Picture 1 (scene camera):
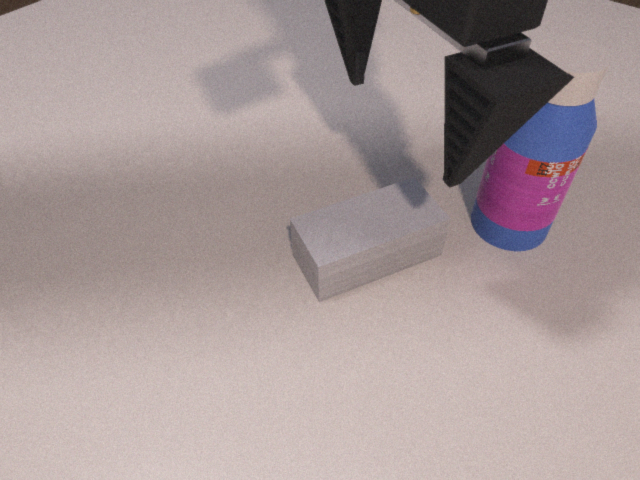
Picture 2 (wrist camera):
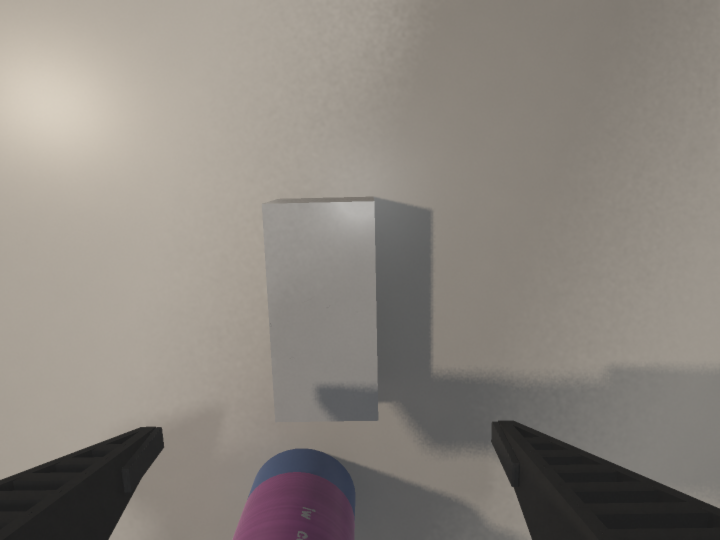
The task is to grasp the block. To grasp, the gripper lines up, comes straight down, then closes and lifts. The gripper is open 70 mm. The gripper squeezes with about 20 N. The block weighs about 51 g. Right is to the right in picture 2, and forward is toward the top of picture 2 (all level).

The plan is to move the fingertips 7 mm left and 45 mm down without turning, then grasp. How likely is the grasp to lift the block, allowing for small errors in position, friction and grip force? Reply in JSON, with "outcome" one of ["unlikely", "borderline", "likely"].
{"outcome": "borderline"}

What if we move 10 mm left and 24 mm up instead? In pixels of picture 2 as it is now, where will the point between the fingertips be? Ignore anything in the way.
[255, 508]

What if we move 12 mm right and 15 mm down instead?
[382, 402]

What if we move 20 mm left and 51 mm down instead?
[276, 349]

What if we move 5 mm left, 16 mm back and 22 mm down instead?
[315, 447]

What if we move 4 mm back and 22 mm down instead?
[333, 406]

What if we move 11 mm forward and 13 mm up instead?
[319, 415]
